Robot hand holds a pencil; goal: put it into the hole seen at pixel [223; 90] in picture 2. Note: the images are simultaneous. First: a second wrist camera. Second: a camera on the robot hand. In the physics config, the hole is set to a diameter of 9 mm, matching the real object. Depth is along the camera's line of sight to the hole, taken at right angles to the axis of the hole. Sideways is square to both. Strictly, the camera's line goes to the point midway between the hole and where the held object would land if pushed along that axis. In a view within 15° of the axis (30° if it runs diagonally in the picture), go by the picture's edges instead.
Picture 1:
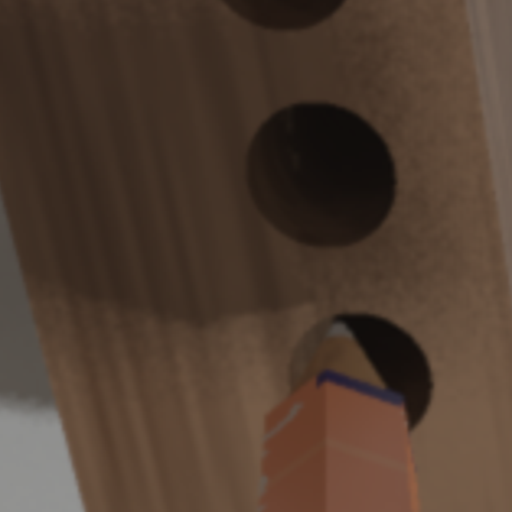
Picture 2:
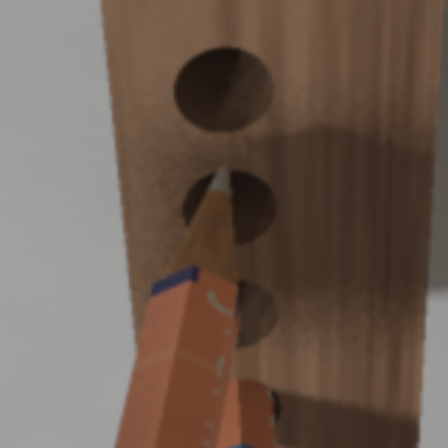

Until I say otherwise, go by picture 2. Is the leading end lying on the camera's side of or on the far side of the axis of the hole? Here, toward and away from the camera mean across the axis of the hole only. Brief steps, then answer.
Picture 2: leading end at (224, 169), hole at (223, 90)
Picture 1: leading end at (339, 329), hole at (360, 380)
Let g be the gap along the axis, d the offset away from picture 2's camera, and s the offset to the right in picture 2
s ≈ -0.4 mm
In picture 2 it looks 6.8 mm out along the axis: 0.57 g + 0.82 d = 6.8
In picture 1 it looks -2.3 mm out along the axis: 0.38 g - 0.78 d + 0.5 s = -2.3
Solving: g = 4.7 mm, d = 5.0 mm
Answer: far side
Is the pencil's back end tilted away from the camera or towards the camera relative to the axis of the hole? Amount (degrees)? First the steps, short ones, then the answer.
If it were straight, the pencil would be seen about 37° from end-on
It's seen about 37° from end-on
Its back end leans 37 - 37 = 0°
Answer: 0°
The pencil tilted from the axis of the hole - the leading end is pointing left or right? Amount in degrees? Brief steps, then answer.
Leading end at (224, 169)
30 mm back along its center line: (176, 398)
If it were straight, that would be at (237, 403)
The difference has a component of 60.9 px left
At about 12.59 px/mm, that's 60.9 / 12.59 = 4.8 mm
Its back end leans asin(4.8 / 30) = 9° that way, so its leading end points right
Answer: 9° right
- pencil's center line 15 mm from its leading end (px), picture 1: (340, 417)
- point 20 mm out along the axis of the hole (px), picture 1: (305, 505)
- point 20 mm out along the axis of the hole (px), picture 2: (232, 234)
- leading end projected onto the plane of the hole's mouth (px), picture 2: (222, 137)
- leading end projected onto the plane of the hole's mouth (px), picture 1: (351, 304)
